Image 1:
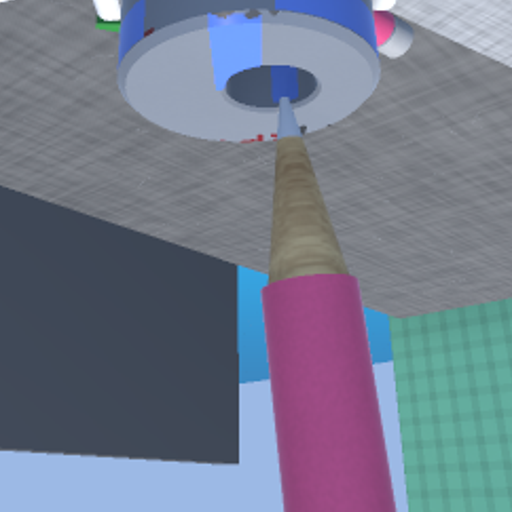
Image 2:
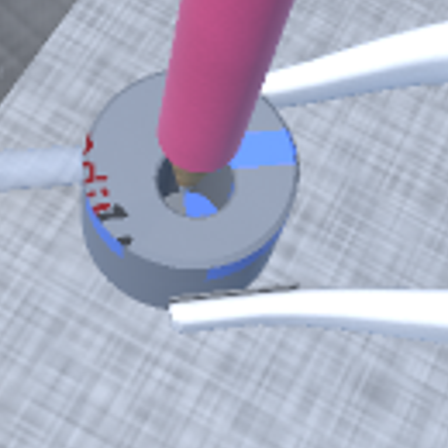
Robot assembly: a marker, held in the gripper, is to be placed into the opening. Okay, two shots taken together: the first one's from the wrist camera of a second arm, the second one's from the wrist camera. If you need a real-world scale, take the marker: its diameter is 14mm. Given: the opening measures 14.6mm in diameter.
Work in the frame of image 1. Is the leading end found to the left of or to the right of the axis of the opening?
Right
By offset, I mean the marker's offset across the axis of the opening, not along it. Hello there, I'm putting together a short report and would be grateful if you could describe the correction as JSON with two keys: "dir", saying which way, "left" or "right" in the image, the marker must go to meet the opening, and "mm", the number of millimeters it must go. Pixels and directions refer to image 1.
{"dir": "left", "mm": 2}
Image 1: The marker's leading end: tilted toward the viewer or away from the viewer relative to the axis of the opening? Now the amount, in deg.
0.4° toward
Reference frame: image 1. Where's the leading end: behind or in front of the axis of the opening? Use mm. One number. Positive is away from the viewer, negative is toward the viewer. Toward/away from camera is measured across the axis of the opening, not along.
3
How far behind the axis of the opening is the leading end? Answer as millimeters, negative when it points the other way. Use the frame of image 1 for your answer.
3
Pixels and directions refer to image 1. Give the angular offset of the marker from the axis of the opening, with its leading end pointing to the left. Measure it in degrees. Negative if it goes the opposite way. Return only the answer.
3.8
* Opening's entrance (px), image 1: (271, 90)
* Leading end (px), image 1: (284, 98)
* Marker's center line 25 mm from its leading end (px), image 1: (304, 249)
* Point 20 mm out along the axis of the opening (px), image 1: (277, 210)
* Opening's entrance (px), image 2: (196, 179)
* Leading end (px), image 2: (184, 190)
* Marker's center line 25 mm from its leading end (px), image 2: (196, 144)
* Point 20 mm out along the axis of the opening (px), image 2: (206, 135)
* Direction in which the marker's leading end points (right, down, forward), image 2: [-0.18, 0.38, 0.91]
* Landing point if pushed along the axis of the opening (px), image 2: (184, 190)
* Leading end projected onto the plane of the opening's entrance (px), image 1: (284, 97)
